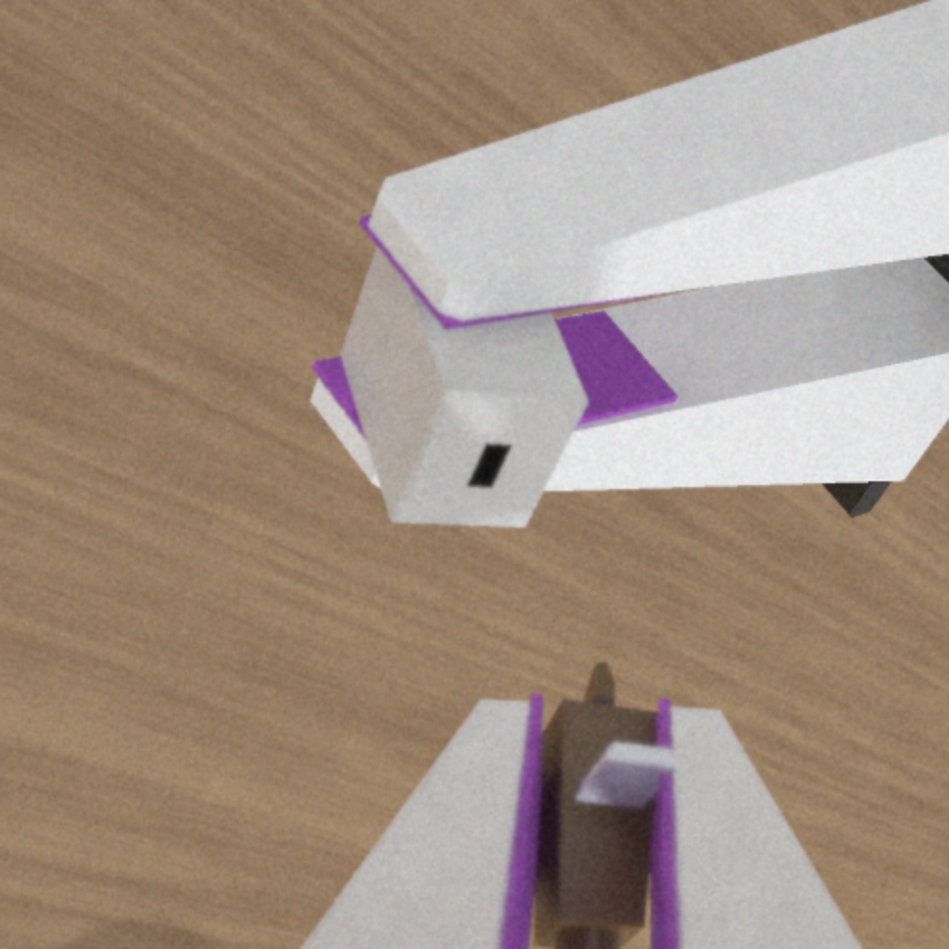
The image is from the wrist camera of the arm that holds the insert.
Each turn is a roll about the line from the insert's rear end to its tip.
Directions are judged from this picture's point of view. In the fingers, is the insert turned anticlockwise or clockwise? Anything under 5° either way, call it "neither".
Clockwise
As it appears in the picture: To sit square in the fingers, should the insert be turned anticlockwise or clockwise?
Anticlockwise
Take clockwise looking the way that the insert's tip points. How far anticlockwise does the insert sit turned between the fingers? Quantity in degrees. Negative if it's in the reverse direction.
-14
